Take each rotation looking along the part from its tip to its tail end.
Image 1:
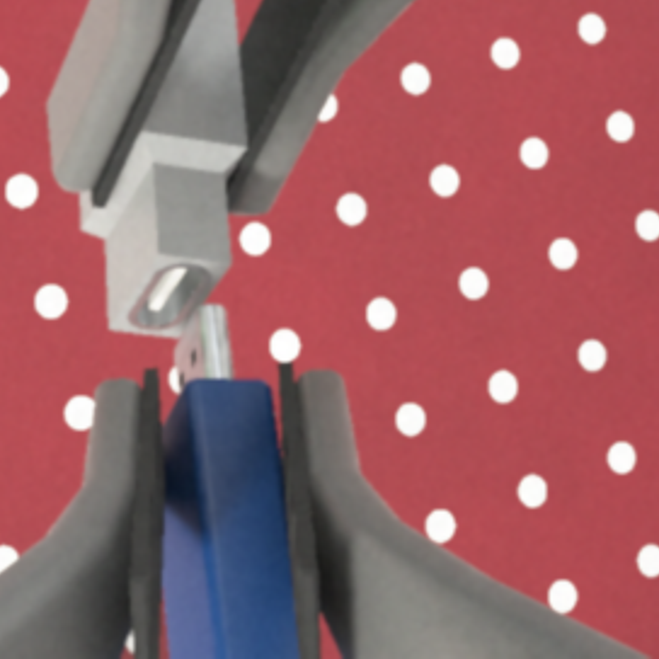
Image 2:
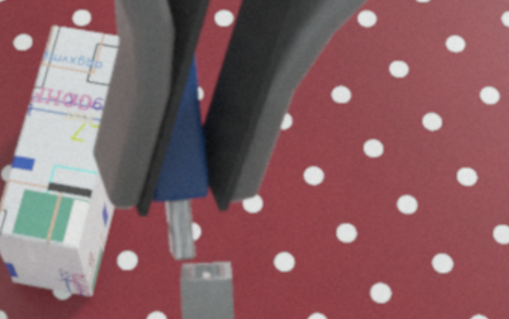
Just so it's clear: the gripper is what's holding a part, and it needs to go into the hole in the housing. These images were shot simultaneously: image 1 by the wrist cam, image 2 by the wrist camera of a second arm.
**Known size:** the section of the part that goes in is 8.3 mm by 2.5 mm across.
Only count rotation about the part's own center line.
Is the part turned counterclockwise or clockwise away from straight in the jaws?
Counterclockwise
